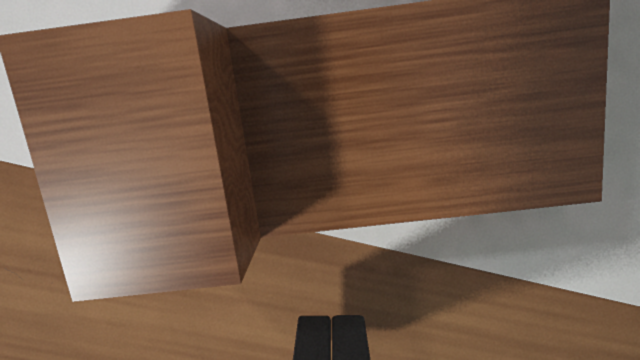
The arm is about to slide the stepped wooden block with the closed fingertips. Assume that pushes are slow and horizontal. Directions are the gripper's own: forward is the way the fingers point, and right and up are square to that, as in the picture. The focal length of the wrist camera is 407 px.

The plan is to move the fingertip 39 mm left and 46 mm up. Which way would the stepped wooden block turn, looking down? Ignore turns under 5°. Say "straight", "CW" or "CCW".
CW

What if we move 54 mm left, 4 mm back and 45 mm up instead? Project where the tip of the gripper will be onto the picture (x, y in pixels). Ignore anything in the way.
(93, 186)

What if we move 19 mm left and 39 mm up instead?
(250, 206)
